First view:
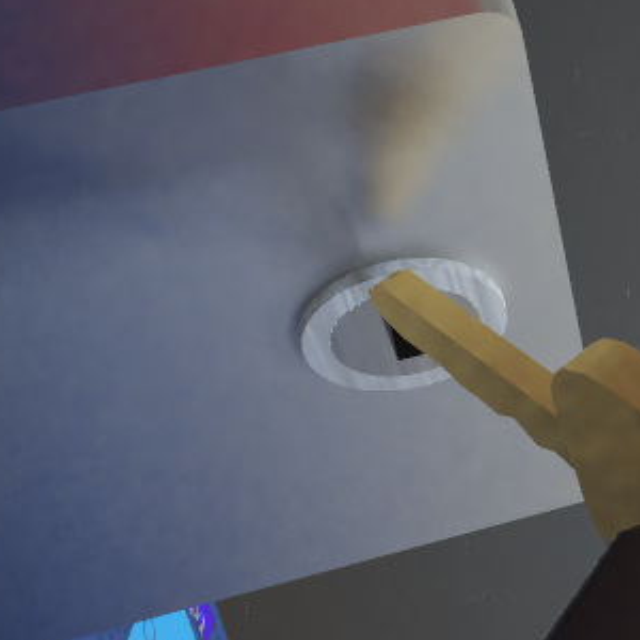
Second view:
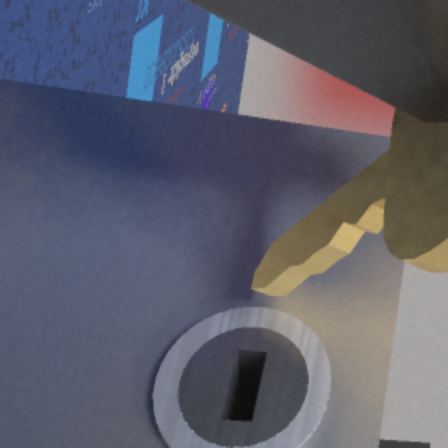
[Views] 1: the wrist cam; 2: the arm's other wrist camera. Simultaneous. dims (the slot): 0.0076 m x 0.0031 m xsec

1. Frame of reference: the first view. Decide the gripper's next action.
Tilt the held key's back end 29° left and 14° to the far side, pivoting on its tip. Move the held key 1.1 mm right and 10.4 mm to the far side. Then push it straight in.
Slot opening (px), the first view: [406, 333]
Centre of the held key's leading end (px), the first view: [383, 290]
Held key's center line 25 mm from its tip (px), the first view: [588, 443]
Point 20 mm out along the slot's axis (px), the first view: [450, 528]
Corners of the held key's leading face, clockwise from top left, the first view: [367, 290], [392, 272], [399, 290], [375, 308]
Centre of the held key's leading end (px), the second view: [263, 284]
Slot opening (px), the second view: [244, 385]
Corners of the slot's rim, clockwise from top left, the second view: [237, 349], [267, 352], [252, 422], [221, 419]
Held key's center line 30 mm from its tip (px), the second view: [433, 152]
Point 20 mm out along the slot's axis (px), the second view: [242, 319]
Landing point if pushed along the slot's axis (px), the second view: [263, 293]
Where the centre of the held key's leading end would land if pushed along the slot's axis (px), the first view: [378, 264]

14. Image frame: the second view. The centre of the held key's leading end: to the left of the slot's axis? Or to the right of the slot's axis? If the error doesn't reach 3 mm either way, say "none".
none

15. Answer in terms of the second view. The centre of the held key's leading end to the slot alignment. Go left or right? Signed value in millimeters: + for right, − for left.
-2.0

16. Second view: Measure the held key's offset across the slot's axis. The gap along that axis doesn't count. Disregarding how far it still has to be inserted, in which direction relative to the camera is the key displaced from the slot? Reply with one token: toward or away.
away
